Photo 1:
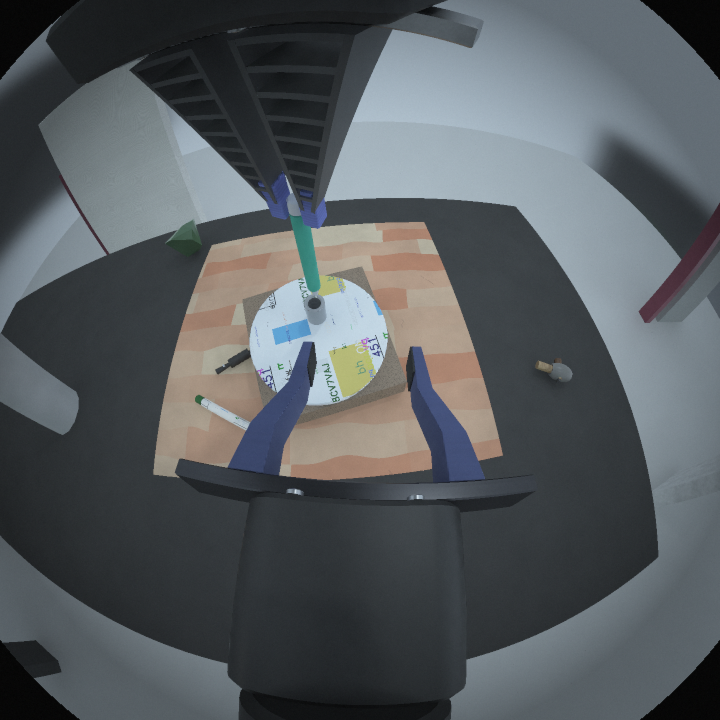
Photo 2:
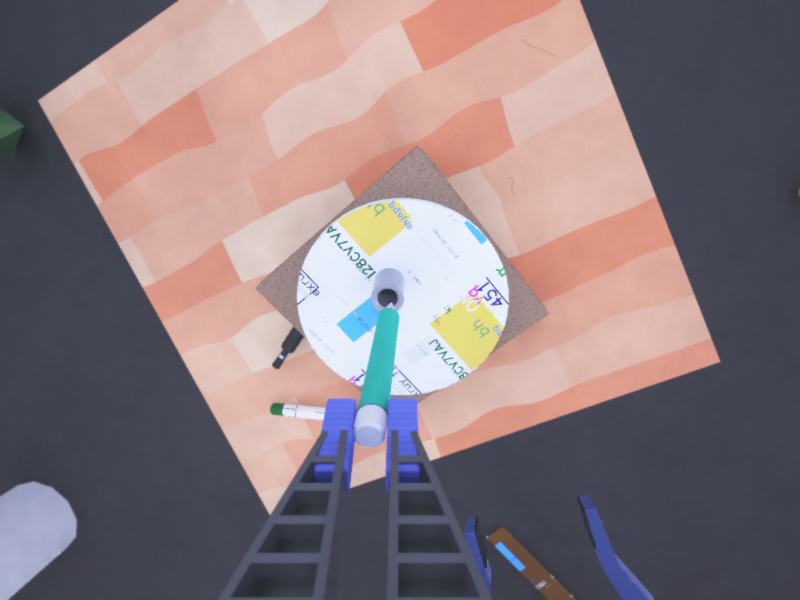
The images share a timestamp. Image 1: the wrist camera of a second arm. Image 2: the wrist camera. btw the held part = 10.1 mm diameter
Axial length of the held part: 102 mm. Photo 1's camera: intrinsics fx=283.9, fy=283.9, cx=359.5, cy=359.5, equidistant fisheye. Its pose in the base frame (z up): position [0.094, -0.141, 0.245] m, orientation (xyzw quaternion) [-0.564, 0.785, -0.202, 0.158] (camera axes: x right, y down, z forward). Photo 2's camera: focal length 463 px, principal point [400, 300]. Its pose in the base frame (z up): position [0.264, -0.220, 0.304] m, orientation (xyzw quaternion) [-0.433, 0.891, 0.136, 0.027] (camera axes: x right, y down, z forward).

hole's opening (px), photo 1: [314, 302]
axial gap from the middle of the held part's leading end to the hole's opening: 8.4 mm
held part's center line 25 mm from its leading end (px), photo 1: [312, 280]
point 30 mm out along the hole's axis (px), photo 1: [310, 282]
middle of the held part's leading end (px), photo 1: [316, 297]
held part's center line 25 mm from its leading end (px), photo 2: [387, 325]
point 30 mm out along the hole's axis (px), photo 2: [384, 324]
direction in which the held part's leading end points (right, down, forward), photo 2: [0.05, -0.39, 0.92]
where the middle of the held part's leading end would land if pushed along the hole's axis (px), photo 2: [391, 297]
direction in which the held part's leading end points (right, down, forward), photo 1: [-0.03, 0.31, 0.95]
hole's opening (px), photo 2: [387, 299]
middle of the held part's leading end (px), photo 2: [391, 303]
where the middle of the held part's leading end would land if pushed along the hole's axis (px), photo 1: [317, 302]

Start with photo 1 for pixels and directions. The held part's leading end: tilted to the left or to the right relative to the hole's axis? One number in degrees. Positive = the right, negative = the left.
1

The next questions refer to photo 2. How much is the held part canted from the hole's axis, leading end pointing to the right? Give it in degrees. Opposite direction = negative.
1
